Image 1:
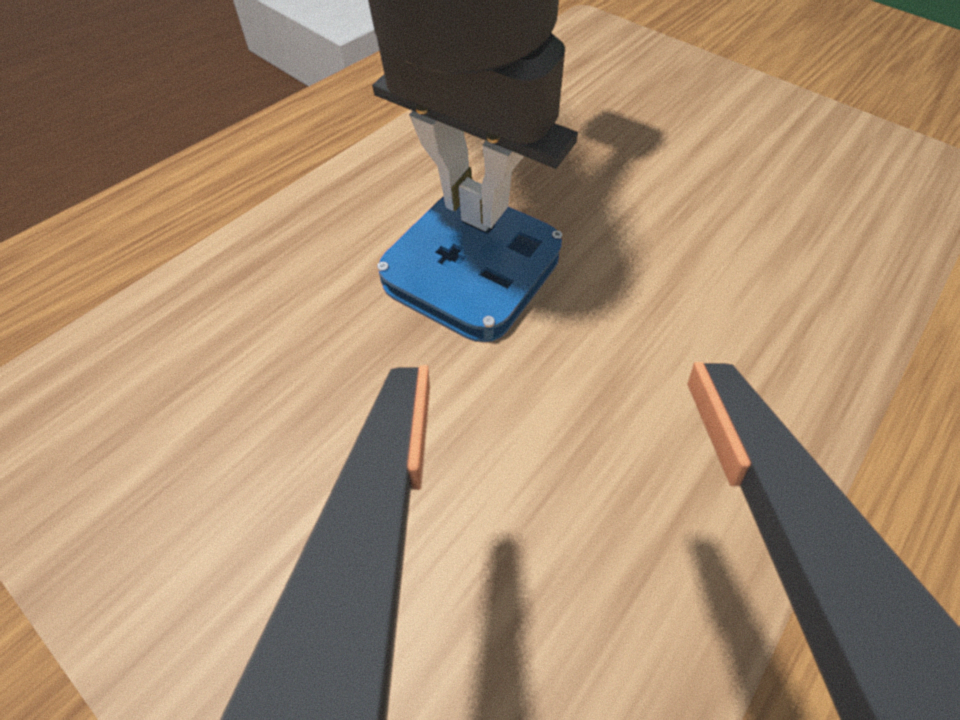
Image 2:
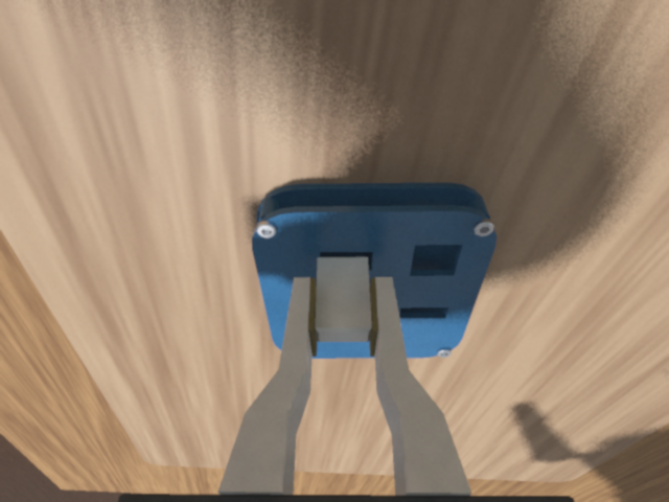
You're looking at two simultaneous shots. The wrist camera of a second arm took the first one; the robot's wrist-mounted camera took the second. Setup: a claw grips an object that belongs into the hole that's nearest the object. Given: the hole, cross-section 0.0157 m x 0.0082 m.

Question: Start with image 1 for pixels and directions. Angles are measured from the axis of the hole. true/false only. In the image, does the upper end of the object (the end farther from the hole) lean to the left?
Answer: true

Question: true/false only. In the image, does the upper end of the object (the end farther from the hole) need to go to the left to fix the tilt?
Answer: false

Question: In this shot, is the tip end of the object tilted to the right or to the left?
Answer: It's tilted to the right.

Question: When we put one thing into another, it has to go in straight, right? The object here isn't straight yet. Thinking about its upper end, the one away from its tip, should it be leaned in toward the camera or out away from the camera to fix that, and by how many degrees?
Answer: Out away from the camera, 5 degrees.

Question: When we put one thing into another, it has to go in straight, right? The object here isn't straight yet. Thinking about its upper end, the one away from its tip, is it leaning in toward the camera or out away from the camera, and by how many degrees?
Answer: In toward the camera, 5 degrees.

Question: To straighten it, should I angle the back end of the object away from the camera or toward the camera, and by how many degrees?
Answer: Away from the camera, 5 degrees

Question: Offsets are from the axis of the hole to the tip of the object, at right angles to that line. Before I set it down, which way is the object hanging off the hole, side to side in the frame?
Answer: Left

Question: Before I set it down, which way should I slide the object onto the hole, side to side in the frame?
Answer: Right
